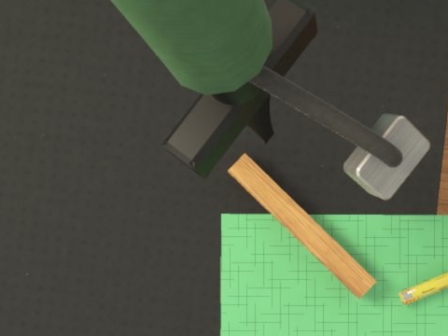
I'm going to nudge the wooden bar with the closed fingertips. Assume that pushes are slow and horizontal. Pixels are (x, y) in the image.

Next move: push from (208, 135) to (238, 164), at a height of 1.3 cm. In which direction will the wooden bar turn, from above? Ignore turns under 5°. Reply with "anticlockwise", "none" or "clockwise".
none
